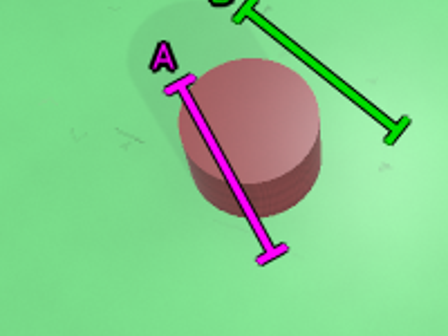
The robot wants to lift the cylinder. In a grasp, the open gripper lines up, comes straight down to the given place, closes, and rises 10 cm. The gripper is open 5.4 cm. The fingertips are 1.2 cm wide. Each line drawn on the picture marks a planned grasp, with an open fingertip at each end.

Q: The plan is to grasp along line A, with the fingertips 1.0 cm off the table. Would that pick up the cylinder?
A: Yes.
